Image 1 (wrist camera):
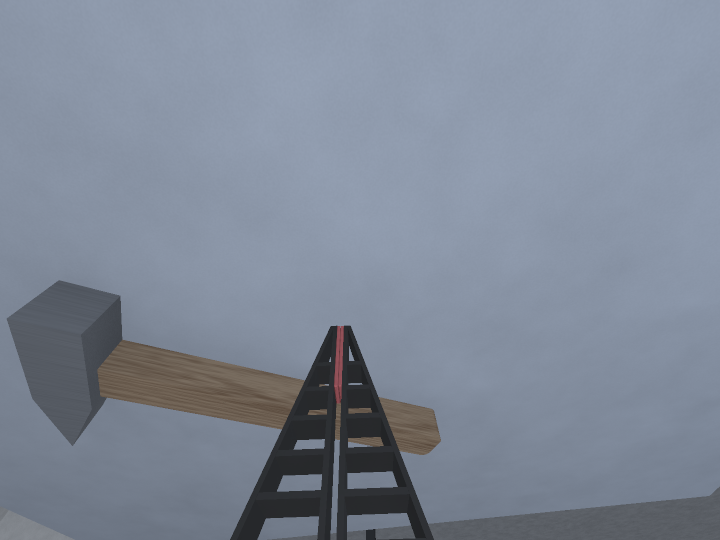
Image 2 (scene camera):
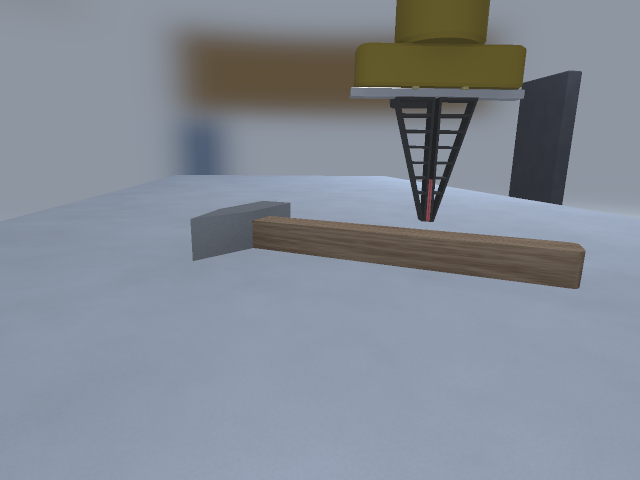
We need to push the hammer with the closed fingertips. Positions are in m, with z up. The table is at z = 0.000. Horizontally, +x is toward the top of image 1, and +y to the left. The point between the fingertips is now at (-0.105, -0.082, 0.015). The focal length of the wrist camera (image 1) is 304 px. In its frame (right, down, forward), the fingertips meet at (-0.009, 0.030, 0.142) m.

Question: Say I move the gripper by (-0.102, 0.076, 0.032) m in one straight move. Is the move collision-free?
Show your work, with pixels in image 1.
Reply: Path of the gripper's tip: (341, 334) to (211, 507)
Height above the table: 0.015 m to 0.047 m
Nothing is in the way.
Answer: Yes.
